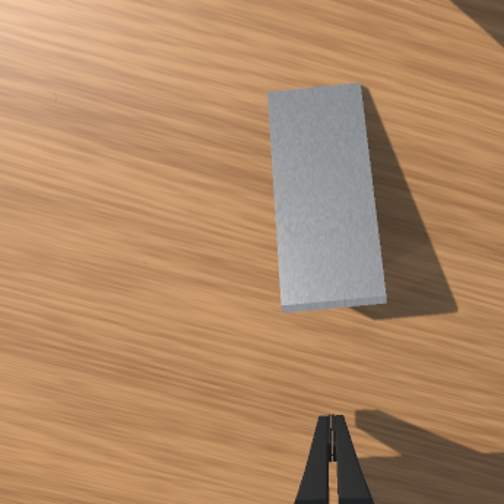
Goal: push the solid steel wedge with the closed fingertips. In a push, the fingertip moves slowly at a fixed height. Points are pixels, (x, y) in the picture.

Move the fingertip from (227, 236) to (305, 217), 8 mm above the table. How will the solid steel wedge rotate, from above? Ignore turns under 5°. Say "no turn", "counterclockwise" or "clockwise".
no turn
